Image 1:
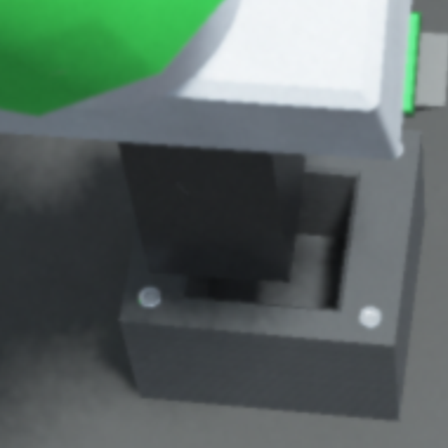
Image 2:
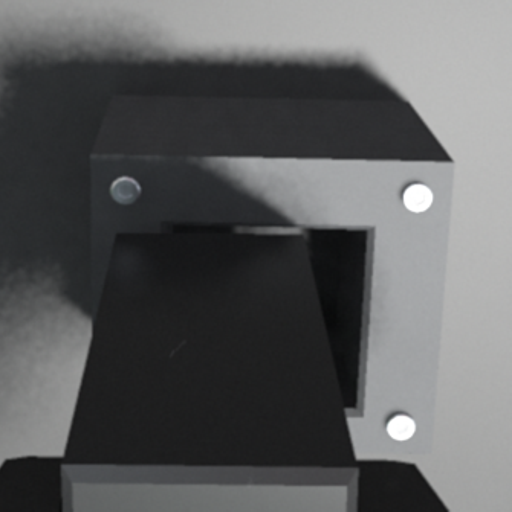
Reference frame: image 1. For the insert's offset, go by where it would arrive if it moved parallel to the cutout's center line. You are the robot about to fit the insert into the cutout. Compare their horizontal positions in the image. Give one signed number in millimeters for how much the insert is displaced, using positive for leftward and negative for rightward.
+8.0 mm

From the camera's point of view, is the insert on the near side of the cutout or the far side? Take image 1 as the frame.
The far side.
